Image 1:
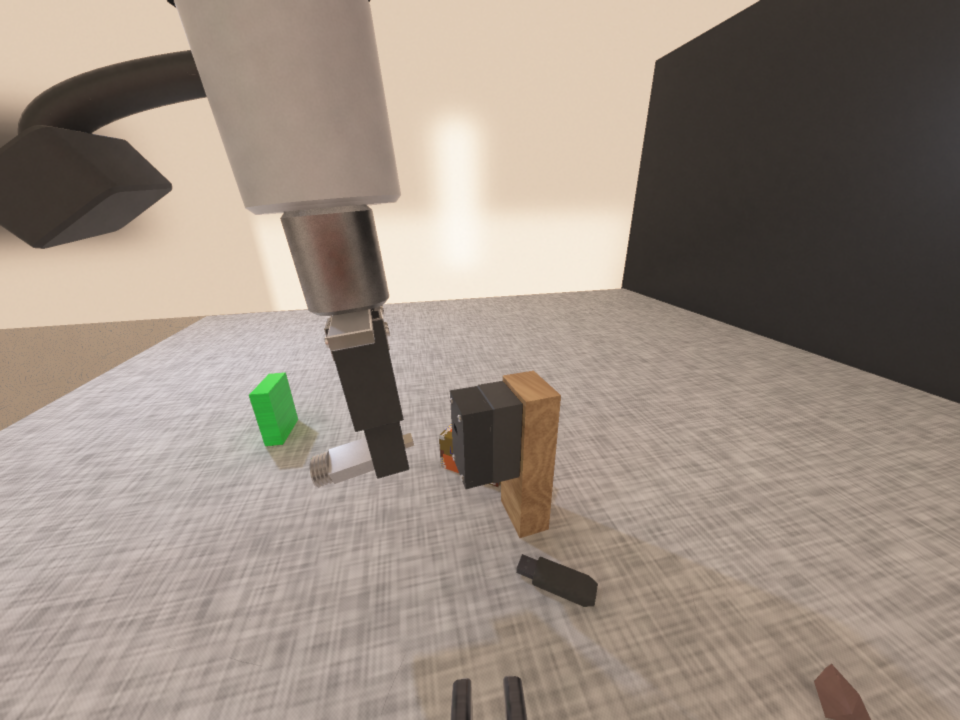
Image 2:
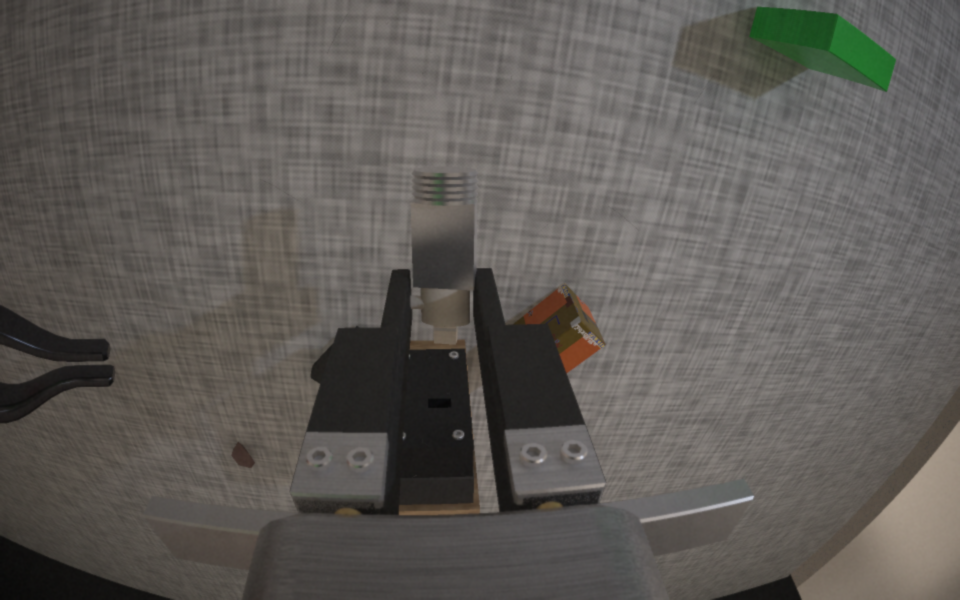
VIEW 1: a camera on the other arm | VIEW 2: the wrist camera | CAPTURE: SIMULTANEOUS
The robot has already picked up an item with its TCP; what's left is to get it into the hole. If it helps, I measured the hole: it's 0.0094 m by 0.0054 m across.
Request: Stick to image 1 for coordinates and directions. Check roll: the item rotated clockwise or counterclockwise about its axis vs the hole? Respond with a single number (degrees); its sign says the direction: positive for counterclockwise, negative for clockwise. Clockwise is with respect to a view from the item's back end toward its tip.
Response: -10
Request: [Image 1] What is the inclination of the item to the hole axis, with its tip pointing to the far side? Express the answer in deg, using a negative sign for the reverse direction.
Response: -6
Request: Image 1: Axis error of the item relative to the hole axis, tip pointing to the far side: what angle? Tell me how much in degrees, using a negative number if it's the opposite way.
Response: -6
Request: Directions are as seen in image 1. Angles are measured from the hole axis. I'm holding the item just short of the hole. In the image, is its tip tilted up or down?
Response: Up
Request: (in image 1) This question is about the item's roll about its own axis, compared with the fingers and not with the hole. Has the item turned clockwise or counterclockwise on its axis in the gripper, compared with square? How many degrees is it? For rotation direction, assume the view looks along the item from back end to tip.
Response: 10 degrees clockwise
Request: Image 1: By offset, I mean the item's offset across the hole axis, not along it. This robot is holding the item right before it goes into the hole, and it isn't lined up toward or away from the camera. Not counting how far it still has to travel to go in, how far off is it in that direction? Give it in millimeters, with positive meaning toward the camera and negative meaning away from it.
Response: -4.5 mm
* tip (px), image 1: x=412, y=438
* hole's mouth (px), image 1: x=455, y=428
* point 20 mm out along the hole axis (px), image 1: x=426, y=434
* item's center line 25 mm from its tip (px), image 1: x=375, y=451
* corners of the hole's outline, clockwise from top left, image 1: x=453, y=421, x=457, y=429, x=457, y=435, x=454, y=428
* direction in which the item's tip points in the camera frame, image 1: [0.94, -0.28, 0.21]
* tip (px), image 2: x=445, y=341
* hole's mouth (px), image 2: x=439, y=403
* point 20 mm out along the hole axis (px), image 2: x=438, y=366
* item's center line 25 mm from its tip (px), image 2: x=445, y=278
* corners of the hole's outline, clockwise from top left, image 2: x=428, y=398, x=451, y=398, x=451, y=407, x=428, y=408
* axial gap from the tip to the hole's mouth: 28.9 mm
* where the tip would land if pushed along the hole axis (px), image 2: x=447, y=396
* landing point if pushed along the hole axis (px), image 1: x=454, y=430
